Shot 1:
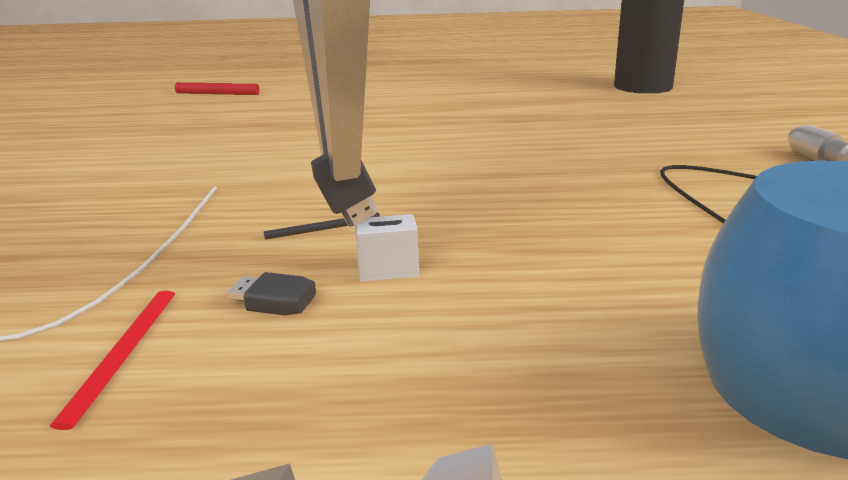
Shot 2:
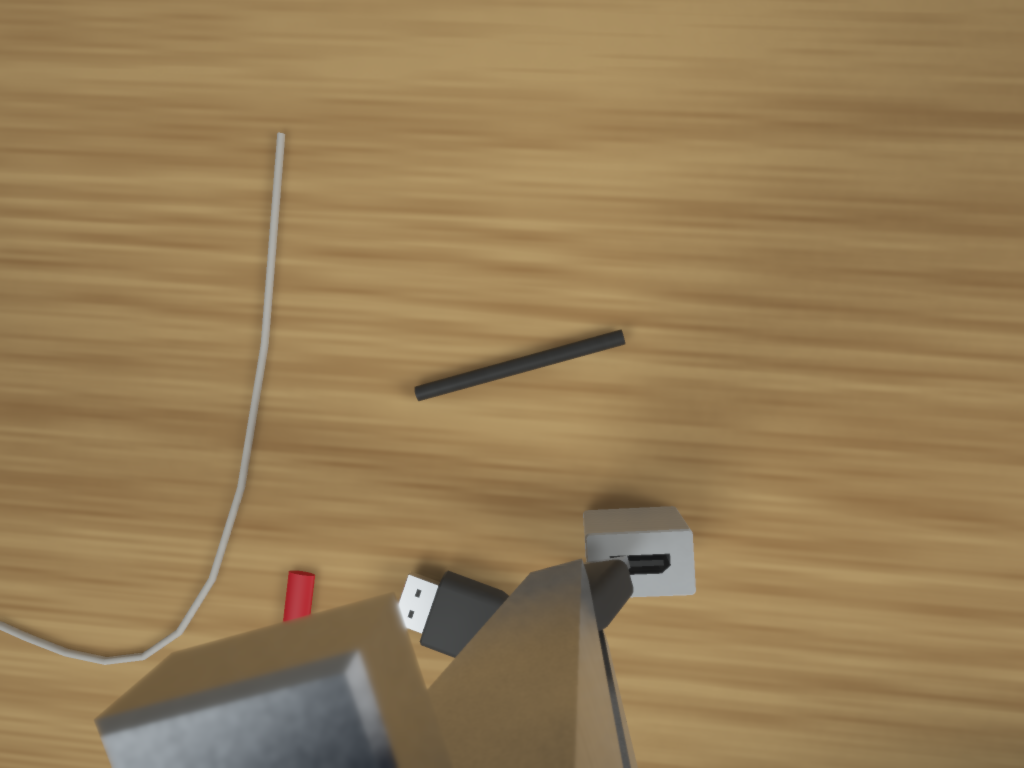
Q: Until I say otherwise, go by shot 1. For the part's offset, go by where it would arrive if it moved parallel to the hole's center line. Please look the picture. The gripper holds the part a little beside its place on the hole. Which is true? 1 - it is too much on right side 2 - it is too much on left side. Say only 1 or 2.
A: 2

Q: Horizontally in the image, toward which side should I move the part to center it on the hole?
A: The right.

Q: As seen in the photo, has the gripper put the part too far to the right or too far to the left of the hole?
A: It has put it too far to the left.

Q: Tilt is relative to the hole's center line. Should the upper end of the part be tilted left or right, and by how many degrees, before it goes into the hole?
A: Right, 22 degrees

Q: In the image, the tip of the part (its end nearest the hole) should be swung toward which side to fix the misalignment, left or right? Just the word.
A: left

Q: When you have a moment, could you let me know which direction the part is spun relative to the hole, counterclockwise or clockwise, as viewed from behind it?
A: Counterclockwise

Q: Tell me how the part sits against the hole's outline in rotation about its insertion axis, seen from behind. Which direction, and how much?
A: Counterclockwise, 13 degrees

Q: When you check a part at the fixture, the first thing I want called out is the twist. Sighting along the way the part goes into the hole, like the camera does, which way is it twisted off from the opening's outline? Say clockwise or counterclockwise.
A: counterclockwise
